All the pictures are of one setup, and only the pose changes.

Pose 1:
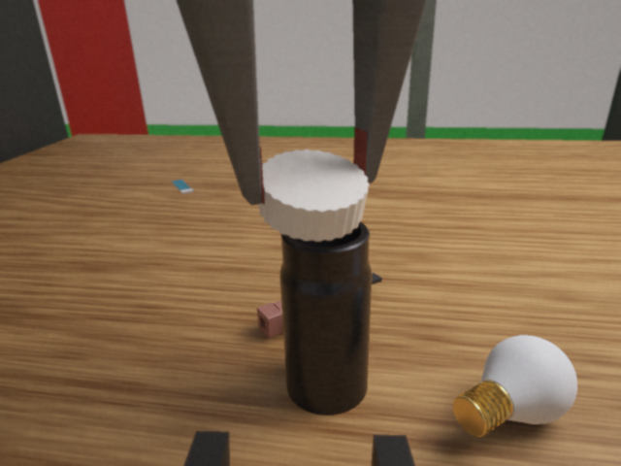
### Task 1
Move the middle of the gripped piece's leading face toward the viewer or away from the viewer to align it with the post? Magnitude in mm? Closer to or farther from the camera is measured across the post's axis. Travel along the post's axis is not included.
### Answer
away, 3.4 mm
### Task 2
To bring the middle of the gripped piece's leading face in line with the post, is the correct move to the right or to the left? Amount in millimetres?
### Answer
right, 5.7 mm
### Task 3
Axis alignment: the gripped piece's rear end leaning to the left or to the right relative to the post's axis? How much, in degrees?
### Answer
right, 7°
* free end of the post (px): (325, 230)
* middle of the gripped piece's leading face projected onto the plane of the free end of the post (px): (311, 234)

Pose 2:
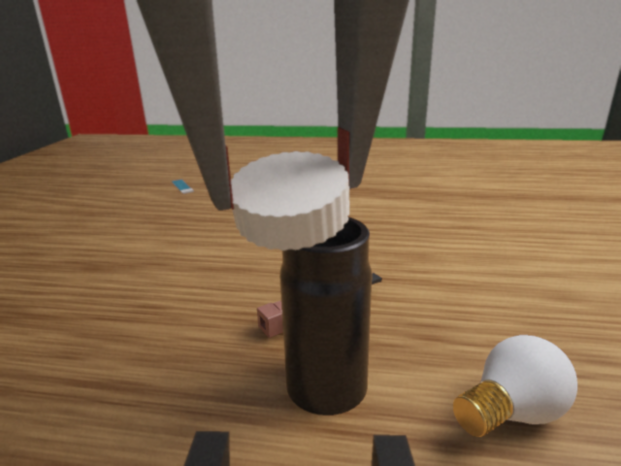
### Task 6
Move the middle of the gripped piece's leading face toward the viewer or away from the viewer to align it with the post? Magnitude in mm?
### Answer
away, 17.8 mm
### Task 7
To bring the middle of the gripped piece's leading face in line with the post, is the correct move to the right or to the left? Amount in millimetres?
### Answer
right, 12.6 mm
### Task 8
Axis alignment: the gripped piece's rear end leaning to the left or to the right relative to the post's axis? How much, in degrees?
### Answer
left, 3°
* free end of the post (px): (325, 230)
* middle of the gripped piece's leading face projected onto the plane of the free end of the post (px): (293, 251)

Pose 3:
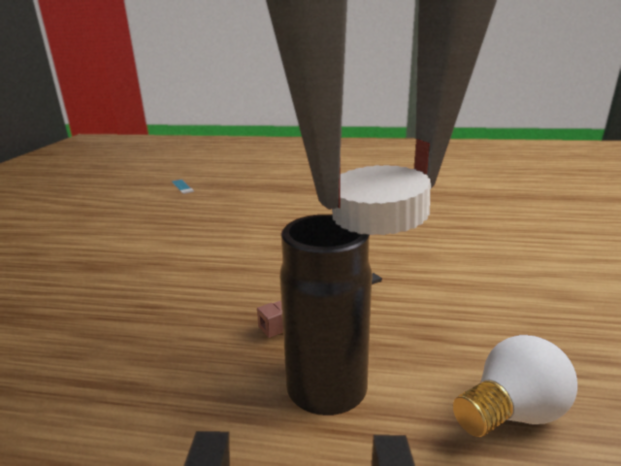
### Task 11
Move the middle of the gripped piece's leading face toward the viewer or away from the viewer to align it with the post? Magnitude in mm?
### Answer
toward, 13.7 mm
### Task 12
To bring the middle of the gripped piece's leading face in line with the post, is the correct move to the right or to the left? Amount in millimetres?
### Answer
left, 23.0 mm
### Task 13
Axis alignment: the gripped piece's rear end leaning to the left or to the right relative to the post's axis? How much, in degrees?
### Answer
left, 4°
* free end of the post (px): (325, 230)
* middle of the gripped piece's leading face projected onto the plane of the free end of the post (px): (379, 218)

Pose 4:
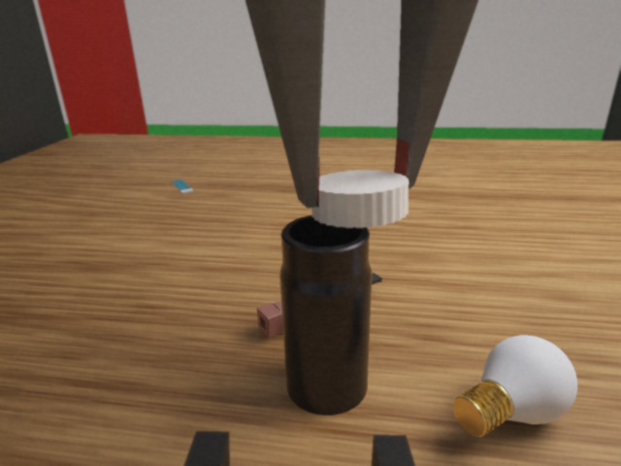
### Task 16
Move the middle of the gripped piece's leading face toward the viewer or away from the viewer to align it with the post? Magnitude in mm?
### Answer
toward, 12.9 mm
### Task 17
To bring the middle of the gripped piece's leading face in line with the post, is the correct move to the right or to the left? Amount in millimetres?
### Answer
left, 14.4 mm
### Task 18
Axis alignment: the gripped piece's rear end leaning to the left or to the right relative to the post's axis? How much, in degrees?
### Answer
left, 2°
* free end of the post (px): (325, 230)
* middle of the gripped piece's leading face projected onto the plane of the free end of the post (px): (359, 218)

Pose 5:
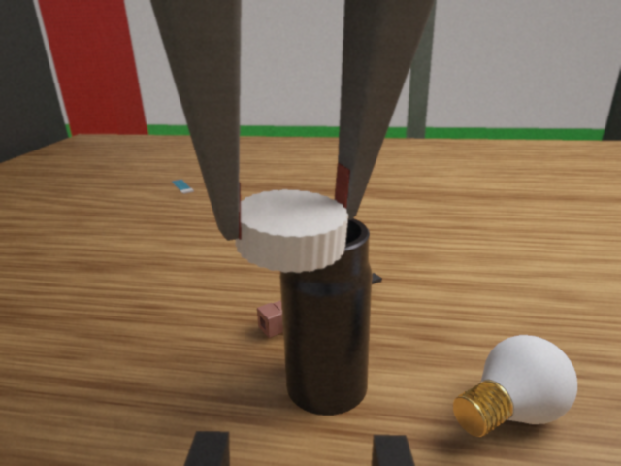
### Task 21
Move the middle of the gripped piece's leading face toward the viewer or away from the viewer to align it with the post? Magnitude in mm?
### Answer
away, 14.9 mm
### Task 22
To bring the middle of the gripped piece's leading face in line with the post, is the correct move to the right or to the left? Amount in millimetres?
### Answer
right, 14.0 mm
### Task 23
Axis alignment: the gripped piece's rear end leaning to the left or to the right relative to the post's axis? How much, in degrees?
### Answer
right, 5°
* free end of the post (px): (325, 230)
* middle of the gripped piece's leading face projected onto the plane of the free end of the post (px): (290, 248)

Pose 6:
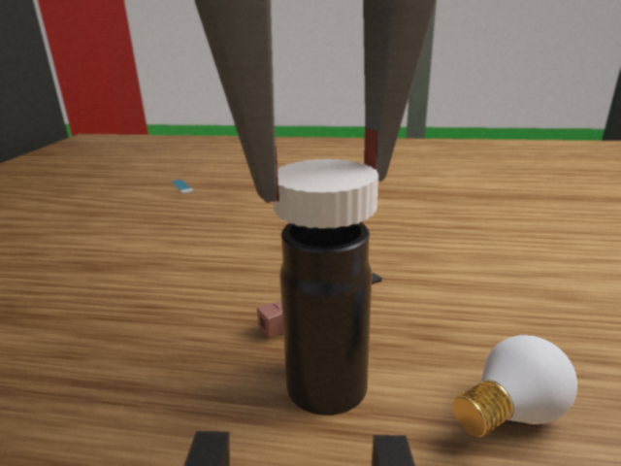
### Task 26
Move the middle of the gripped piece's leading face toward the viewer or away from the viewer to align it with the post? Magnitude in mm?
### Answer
0.0 mm
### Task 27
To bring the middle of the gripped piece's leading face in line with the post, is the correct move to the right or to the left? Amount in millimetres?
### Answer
0.0 mm
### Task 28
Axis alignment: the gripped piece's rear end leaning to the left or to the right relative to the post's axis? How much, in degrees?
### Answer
0°
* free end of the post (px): (325, 230)
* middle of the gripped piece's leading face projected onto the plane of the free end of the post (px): (325, 230)

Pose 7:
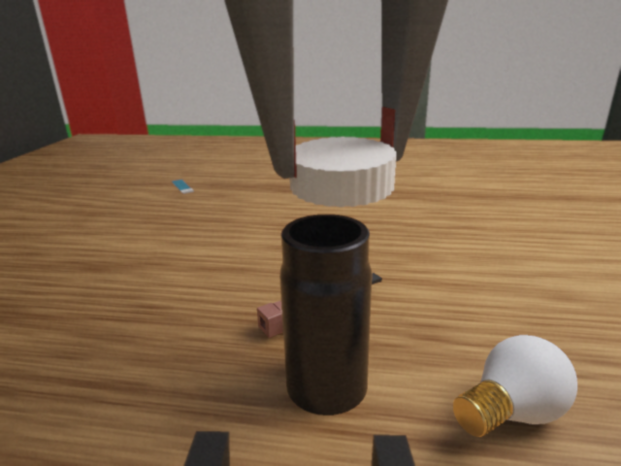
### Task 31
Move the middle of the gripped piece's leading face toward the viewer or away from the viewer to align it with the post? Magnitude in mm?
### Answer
toward, 2.9 mm
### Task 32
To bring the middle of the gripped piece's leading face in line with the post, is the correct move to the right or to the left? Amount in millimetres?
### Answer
left, 6.8 mm
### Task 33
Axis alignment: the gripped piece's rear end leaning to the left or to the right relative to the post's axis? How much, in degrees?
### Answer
0°
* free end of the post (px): (325, 230)
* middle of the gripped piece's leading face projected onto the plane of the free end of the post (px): (341, 227)
